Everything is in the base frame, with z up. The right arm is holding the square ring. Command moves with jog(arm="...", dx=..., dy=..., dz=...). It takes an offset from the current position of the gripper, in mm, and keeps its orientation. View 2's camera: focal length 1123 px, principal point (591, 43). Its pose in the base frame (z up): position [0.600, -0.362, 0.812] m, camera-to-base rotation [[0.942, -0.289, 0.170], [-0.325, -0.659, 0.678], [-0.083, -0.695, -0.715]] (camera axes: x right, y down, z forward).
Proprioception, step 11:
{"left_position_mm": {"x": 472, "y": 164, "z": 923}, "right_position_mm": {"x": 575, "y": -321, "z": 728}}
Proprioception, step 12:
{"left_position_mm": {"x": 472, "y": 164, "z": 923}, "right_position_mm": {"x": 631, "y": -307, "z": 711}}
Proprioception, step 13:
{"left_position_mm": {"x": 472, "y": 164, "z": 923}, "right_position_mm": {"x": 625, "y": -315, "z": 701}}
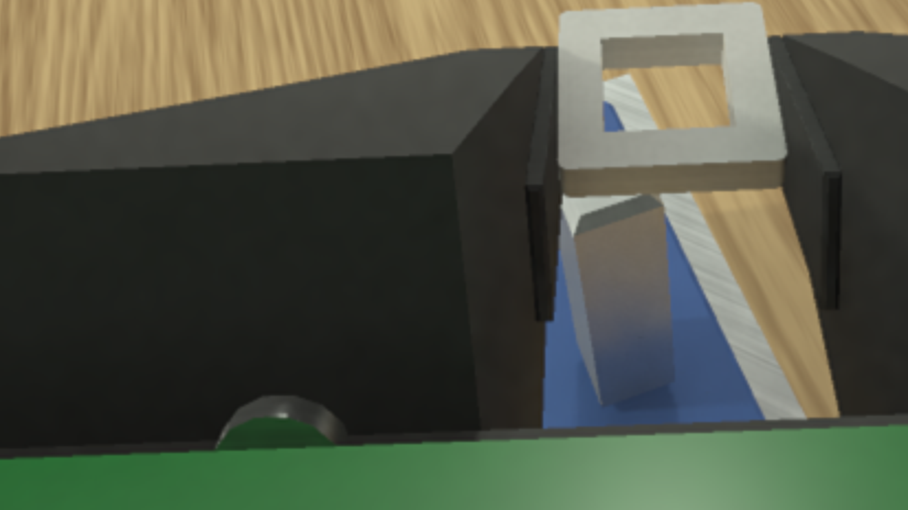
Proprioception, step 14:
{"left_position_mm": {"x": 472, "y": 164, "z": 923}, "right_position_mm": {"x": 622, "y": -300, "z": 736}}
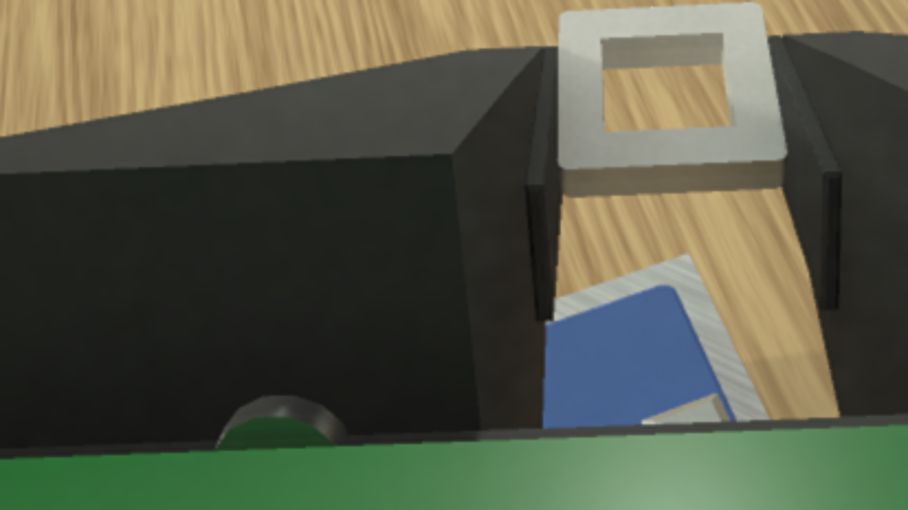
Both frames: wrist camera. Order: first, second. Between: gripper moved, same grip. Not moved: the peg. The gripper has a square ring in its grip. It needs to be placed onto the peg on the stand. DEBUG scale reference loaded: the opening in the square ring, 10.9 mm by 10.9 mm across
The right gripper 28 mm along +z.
jog(arm="right", dx=0, dy=0, dz=28)
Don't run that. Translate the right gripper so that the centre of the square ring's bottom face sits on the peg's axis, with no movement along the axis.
jog(arm="right", dx=0, dy=-4, dz=0)
